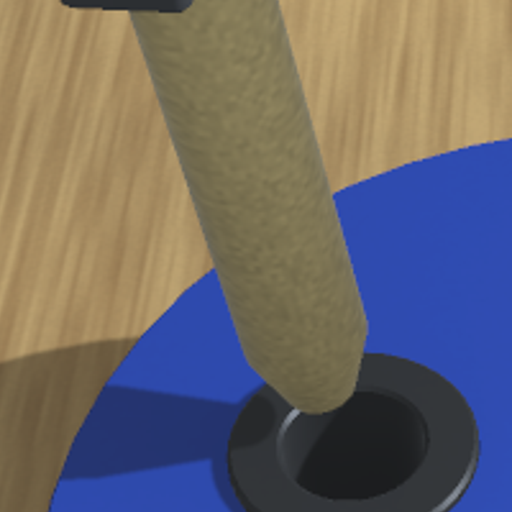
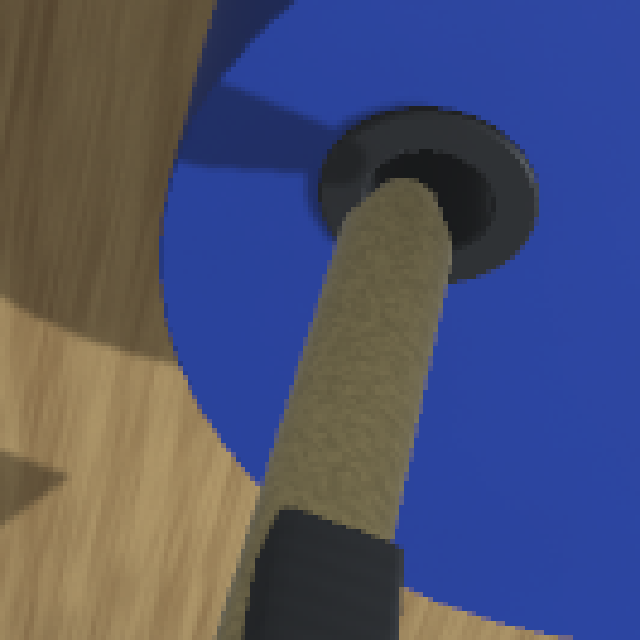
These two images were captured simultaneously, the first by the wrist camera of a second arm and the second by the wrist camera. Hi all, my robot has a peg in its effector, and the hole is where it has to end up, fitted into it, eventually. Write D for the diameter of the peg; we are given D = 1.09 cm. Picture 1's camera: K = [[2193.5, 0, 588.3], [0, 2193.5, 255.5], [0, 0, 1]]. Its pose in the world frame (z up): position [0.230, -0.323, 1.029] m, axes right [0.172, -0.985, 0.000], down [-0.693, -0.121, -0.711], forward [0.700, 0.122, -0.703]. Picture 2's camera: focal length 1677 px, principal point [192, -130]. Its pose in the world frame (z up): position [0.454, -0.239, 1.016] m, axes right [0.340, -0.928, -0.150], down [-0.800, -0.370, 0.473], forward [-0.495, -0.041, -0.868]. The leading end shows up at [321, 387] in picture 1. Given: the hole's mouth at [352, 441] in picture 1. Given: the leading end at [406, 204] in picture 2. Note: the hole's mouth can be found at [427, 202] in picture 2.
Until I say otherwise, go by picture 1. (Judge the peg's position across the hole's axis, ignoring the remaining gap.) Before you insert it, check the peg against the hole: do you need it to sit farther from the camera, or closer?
Closer
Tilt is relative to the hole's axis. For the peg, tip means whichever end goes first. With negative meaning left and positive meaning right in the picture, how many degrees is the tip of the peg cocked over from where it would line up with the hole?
7°
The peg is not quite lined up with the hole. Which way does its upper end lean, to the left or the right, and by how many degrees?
To the left, 7°
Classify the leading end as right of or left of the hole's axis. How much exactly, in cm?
Left, 0.22 cm
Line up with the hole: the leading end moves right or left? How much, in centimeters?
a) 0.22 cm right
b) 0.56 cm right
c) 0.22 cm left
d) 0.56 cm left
a
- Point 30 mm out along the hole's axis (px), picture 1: [324, 194]
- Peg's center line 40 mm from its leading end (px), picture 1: [211, 30]
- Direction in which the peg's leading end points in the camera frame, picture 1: [0.12, 0.71, 0.69]
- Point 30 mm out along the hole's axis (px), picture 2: [417, 428]
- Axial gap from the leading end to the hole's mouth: 0.43 cm
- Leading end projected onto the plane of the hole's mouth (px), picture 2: [407, 176]
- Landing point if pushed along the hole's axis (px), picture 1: [325, 419]
